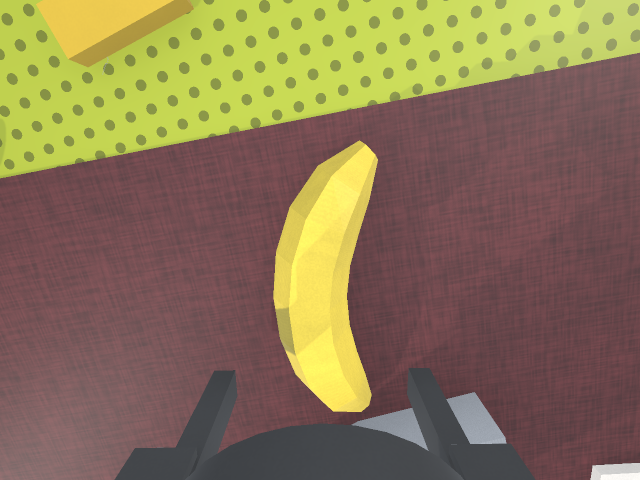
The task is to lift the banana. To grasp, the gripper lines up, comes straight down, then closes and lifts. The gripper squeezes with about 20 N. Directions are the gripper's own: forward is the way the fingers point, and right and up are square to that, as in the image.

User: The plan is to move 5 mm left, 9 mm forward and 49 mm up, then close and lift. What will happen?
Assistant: It's held firmly, and lifts cleanly.

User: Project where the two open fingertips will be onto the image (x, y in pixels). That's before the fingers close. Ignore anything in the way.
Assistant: (224, 272) and (397, 270)

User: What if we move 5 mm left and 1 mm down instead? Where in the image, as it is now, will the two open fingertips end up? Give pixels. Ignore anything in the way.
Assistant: (225, 382) and (395, 380)

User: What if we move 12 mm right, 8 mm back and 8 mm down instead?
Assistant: (260, 409) and (437, 407)

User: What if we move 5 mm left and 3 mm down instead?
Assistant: (227, 386) and (396, 384)
